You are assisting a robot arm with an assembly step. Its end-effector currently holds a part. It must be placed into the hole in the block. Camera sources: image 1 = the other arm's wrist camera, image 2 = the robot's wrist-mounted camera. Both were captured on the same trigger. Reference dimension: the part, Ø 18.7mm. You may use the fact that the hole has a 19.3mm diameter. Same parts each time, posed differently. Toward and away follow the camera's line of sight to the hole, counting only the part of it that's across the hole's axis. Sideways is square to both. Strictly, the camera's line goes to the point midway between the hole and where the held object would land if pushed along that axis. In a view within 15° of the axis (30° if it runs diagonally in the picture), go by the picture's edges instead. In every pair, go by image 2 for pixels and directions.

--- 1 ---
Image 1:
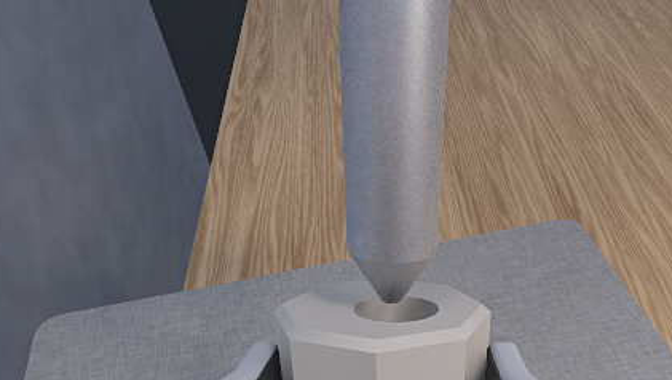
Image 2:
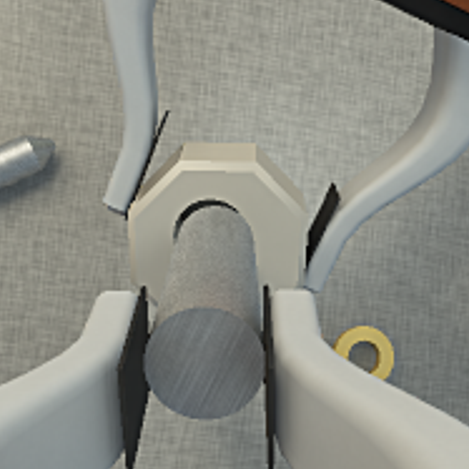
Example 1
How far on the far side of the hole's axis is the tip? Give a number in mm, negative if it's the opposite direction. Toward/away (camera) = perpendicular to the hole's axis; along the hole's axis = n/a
-1.5
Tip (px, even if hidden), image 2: [216, 234]
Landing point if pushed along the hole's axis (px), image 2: [216, 230]

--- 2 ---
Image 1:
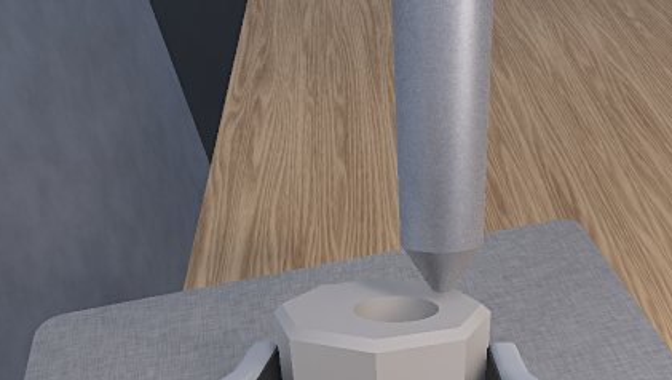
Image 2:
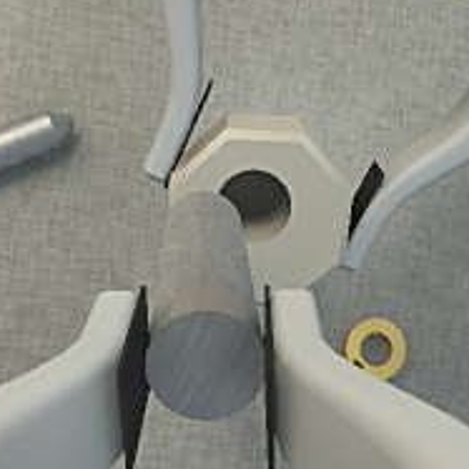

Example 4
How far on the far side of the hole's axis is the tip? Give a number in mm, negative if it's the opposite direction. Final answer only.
+2.8
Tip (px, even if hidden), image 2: [203, 217]
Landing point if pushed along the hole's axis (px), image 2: [203, 215]

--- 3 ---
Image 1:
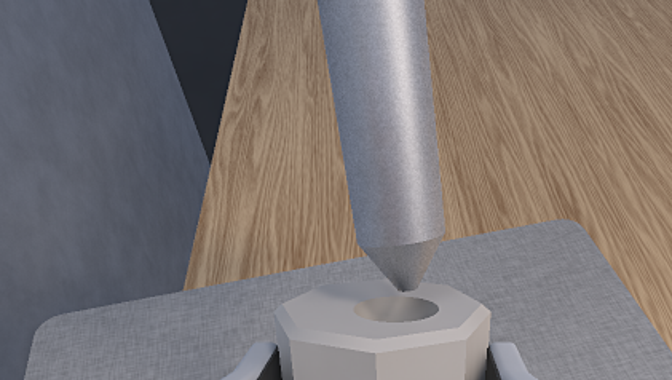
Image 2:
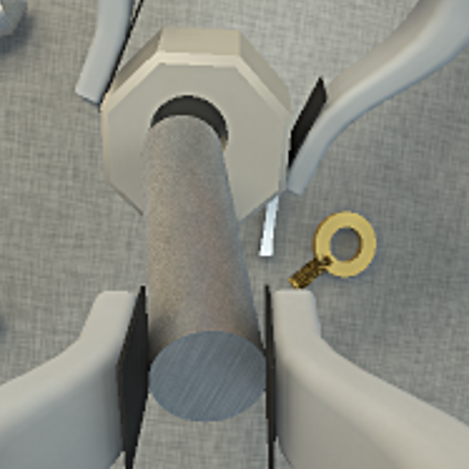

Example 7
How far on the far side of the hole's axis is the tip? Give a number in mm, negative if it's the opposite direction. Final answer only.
-1.6
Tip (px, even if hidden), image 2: [179, 133]
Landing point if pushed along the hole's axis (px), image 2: [180, 126]

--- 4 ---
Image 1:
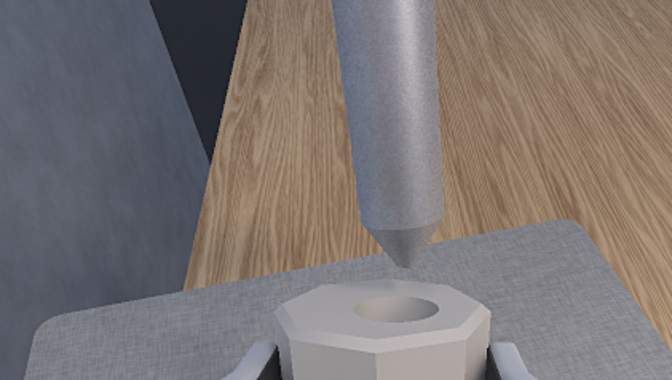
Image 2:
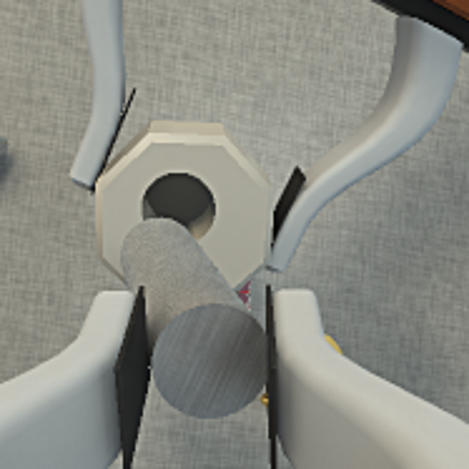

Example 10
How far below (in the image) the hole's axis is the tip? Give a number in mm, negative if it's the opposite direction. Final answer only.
+7.7
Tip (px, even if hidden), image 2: [154, 247]
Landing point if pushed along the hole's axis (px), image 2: [155, 238]

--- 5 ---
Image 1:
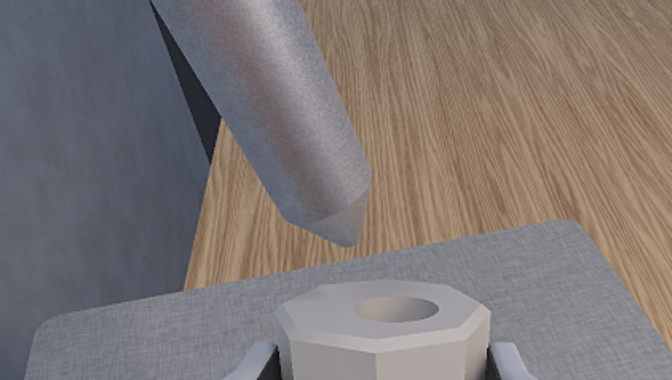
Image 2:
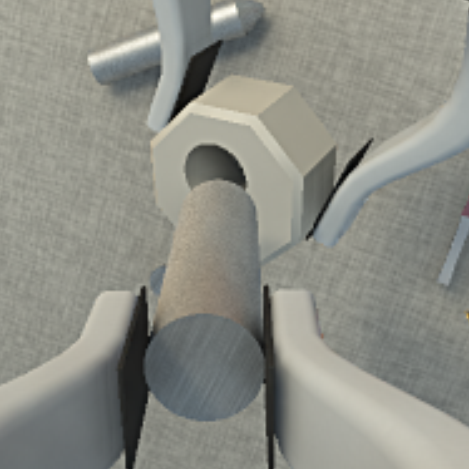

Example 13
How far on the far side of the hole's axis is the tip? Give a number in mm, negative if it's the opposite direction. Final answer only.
-8.6
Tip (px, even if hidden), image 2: [219, 205]
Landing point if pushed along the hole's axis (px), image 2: [249, 179]

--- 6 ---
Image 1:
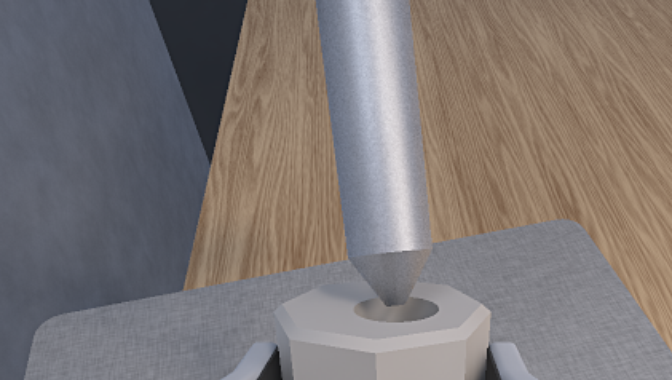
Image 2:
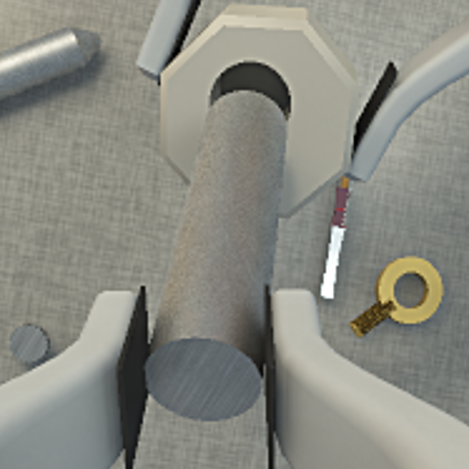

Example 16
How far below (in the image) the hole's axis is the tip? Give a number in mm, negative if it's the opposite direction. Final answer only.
+0.2
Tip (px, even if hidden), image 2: [249, 106]
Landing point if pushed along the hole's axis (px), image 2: [250, 105]
